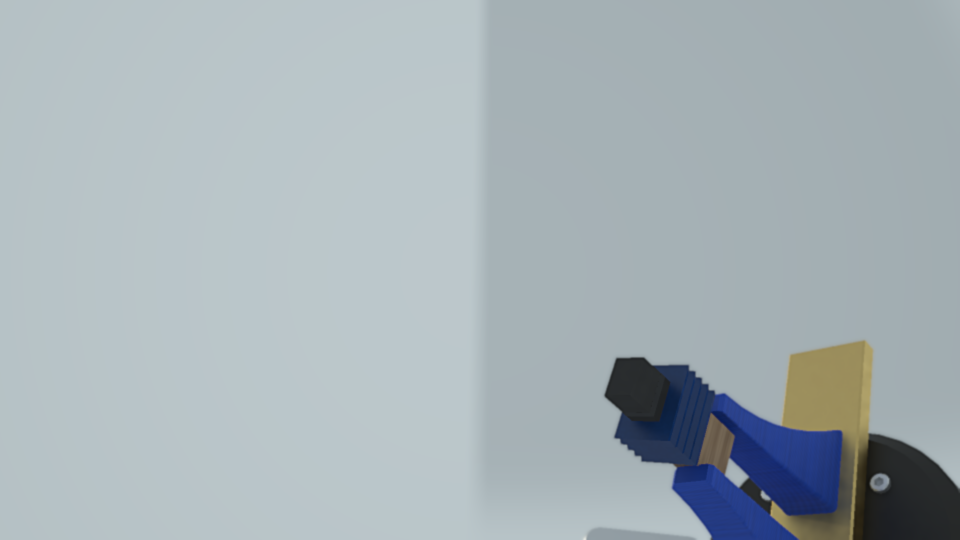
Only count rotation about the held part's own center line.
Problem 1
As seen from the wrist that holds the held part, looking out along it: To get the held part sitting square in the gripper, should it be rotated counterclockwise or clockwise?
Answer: Clockwise
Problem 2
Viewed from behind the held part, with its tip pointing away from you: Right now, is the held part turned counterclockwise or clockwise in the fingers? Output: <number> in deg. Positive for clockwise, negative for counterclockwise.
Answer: -8
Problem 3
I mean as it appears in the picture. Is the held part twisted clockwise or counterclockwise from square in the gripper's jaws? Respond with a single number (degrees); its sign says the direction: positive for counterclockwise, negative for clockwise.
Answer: -8
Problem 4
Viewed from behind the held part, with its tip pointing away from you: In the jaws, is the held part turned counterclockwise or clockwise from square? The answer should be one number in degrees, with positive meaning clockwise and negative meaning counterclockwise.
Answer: -8
